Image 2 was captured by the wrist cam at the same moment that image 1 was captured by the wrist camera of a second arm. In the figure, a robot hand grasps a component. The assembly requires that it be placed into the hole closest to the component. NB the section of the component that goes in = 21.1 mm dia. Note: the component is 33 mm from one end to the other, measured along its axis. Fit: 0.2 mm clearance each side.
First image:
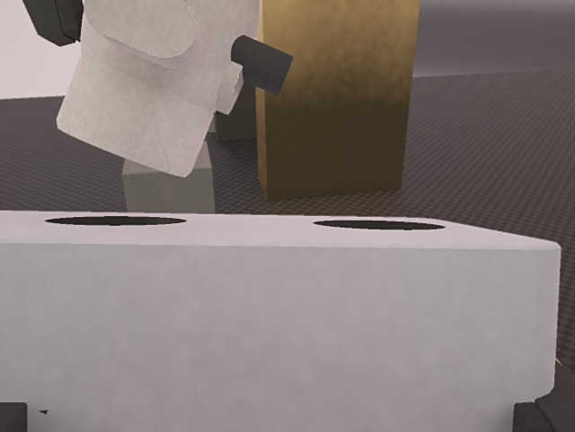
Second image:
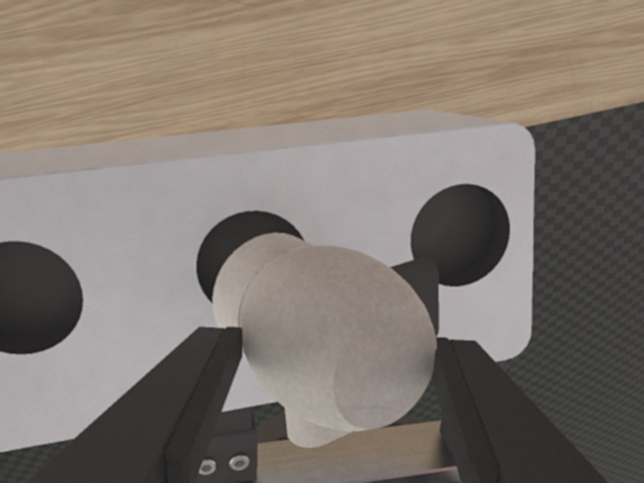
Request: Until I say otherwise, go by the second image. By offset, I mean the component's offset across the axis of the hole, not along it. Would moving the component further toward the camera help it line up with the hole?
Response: Yes
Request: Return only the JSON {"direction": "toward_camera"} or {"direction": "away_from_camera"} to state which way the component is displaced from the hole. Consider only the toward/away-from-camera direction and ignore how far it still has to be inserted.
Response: {"direction": "away_from_camera"}
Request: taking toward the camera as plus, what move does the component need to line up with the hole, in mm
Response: +2 mm
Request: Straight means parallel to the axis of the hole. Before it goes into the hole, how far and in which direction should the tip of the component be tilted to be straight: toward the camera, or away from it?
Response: 6° away from the camera
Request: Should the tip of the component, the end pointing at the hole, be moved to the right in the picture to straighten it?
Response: Yes
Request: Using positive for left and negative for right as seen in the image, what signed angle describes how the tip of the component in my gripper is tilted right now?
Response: 20°
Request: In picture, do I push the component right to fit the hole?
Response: No
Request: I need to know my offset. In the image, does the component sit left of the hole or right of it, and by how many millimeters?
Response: Right of it, 1 mm
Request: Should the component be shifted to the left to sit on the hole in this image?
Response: Yes
